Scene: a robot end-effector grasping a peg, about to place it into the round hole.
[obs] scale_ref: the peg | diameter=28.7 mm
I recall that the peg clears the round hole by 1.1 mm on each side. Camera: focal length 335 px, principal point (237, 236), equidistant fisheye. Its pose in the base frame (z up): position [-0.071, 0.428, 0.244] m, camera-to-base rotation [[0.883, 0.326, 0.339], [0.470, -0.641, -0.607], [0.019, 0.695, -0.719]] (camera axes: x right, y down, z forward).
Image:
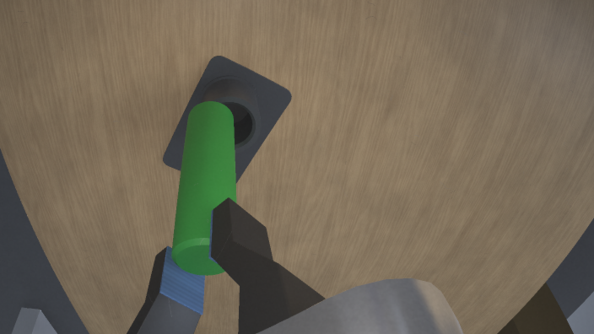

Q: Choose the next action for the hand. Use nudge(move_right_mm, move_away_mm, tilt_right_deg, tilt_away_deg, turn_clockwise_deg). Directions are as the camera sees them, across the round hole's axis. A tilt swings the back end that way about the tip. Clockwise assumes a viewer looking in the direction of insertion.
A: nudge(11.9, 6.6, -1, -10, 0)
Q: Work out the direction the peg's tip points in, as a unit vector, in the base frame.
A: [-0.09, 0.15, -0.98]
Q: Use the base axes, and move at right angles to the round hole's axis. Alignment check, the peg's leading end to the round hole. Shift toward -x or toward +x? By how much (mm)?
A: 13.6 mm +x
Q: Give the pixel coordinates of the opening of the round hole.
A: (229, 126)
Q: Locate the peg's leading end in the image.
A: (210, 118)
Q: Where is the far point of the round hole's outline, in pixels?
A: (227, 146)
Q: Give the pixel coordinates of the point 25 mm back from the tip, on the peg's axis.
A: (209, 142)
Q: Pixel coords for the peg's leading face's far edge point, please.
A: (210, 134)
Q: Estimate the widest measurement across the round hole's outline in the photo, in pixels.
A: 47
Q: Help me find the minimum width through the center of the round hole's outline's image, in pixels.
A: 42
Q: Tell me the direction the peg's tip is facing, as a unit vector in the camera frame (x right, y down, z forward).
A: [-0.03, -0.81, 0.59]
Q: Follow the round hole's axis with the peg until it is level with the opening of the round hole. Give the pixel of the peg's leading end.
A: (211, 116)
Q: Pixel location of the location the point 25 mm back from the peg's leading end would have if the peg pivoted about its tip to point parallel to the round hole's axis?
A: (208, 136)
